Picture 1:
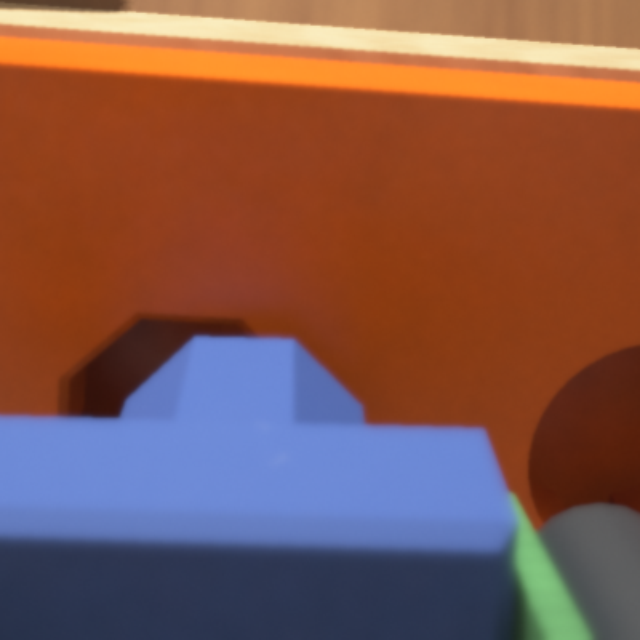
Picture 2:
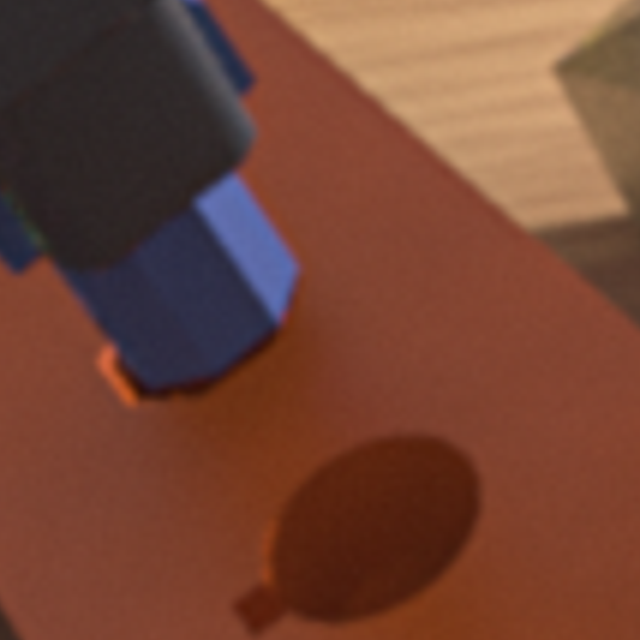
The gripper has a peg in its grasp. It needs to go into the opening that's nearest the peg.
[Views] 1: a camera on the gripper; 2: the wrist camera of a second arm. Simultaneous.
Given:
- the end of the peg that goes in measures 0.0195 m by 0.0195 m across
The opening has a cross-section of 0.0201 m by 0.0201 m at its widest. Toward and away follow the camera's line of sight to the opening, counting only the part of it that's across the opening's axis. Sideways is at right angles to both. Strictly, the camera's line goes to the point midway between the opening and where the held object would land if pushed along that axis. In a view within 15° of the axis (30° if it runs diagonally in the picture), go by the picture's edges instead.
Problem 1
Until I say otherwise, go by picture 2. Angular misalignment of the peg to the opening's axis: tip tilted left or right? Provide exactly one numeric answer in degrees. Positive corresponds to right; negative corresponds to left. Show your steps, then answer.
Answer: Tip at (209, 315)
10 mm back along its center line: (161, 246)
If it were straight, that would be at (166, 247)
The difference has a component of 3.1 px left
At about 9.9 px/mm, that's 3.1 / 9.9 = 0.3 mm
Its rear end leans asin(0.3 / 10) = 2° that way, so its tip points right
Final answer: 2
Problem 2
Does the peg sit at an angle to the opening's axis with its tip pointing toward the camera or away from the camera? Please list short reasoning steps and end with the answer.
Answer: Tip at (209, 315)
10 mm back along its center line: (161, 246)
If it were straight, that would be at (166, 247)
The difference has a component of 3.6 px away from the camera
At about 5.57 px/mm, that's 3.6 / 5.57 = 0.6 mm
Its rear end leans asin(0.6 / 10) = 3° that way, so its tip points toward the camera
Final answer: Toward
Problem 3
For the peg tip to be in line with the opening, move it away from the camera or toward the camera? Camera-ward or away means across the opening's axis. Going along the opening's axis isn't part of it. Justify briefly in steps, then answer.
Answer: Picture 2: tip at (209, 315), opening at (197, 322)
Picture 1: tip at (243, 445), opening at (181, 434)
Let g be the gap along the axis, d the offset away from picture 2's camera, and s the offset to the right in picture 2
s ≈ 1.4 mm
In picture 2 it looks -0.1 mm out along the axis: 0.81 g + 0.59 d = -0.1
In picture 1 it looks 5.3 mm across the axis (right is positive): -1.0 d + 0.07 s = 5.3
Solving: g = 3.7 mm, d = -5.2 mm
Final answer: Away
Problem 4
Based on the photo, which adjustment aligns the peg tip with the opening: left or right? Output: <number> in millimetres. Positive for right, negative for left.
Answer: -1.4
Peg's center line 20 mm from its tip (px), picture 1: (229, 586)
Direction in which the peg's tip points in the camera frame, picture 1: [0.05, -0.21, 0.98]
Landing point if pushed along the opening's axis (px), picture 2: (225, 339)
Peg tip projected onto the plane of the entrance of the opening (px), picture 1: (242, 426)
